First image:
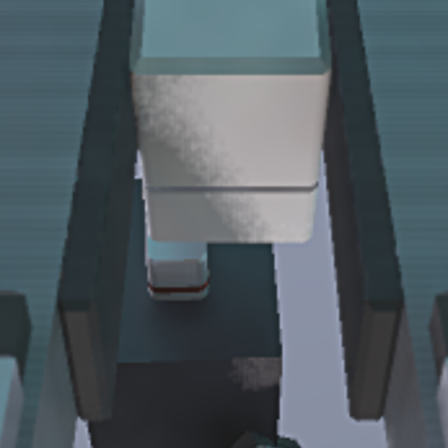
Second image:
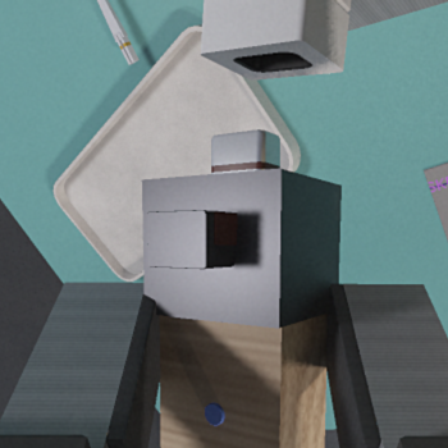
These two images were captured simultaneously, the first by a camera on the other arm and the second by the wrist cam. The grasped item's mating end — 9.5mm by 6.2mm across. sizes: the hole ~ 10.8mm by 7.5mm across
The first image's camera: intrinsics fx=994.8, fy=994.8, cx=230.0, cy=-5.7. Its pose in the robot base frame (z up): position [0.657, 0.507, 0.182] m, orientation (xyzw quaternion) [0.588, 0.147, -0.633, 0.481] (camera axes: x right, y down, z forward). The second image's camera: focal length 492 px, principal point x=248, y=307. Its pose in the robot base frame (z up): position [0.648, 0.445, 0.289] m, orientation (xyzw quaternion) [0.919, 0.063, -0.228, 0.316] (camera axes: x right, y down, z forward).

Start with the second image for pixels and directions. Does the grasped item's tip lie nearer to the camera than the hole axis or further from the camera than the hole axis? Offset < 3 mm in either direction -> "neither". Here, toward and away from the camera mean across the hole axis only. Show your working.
The second image: leading end at x=245, y=136, hole at x=272, y=62
The first image: leading end at x=176, y=222, hole at x=230, y=156
Let g be the gap along the axis, d the offset away from the second image's camera, and s the offset to the right in the second image
s ≈ -3.2 mm
In the second image it looks 10.1 mm out along the axis: 0.96 g + 0.28 d + 0.01 s = 10.1
In the first image it looks -5.6 mm across the axis (right is positive): 0.83 d + 0.56 s = -5.6
Solving: g = 11.9 mm, d = -4.6 mm
Answer: Nearer

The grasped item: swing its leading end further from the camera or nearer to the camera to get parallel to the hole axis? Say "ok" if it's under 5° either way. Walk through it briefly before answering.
Leading end at x=245, y=136
30 mm back along its center line: x=244, y=332
If it were straight, that would be at x=230, y=330
The difference has a component of 2.1 px nearer to the camera
At about 1.44 px/mm, that's 2.1 / 1.44 = 1.5 mm
Its back end leans asin(1.5 / 30) = 3° that way, so its leading end points further from the camera
Answer: ok

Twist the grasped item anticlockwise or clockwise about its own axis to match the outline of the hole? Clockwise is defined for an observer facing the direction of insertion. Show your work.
Across its leading end, its midline runs from x=221, y=139 to x=272, y=132
Matched to the hole, that would run from x=221, y=139 to x=271, y=132
So it's rolled about 2° clockwise
Answer: Anticlockwise

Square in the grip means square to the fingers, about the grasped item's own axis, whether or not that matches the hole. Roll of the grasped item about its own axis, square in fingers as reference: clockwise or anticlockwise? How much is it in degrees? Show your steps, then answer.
Across its leading end, its midline runs from x=221, y=139 to x=272, y=132
Square in the fingers, that would run from x=215, y=135 to x=275, y=136
So it's rolled about 32° anticlockwise
Answer: 32° anticlockwise

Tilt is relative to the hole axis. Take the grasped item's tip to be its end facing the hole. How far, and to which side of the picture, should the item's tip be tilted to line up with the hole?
5° to the right

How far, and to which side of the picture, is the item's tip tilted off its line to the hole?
5° to the left

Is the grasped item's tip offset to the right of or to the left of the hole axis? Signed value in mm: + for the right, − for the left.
-3.2

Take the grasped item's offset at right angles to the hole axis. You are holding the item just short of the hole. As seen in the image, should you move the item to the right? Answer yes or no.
Yes

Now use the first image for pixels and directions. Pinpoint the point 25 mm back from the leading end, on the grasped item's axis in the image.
x=184, y=350

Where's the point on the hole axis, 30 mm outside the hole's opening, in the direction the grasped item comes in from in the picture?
x=230, y=306

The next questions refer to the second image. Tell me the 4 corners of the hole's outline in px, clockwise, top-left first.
x=230, y=58, x=291, y=51, x=314, y=67, x=256, y=72

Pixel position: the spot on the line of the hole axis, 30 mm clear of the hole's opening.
x=255, y=256

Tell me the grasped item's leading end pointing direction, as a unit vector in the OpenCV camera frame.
[0.01, -0.99, -0.13]

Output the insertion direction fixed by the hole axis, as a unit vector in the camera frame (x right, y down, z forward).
[0.09, -0.98, -0.18]

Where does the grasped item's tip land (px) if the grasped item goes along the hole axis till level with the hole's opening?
x=252, y=51

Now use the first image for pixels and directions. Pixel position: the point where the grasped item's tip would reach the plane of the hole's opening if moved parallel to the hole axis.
x=171, y=156
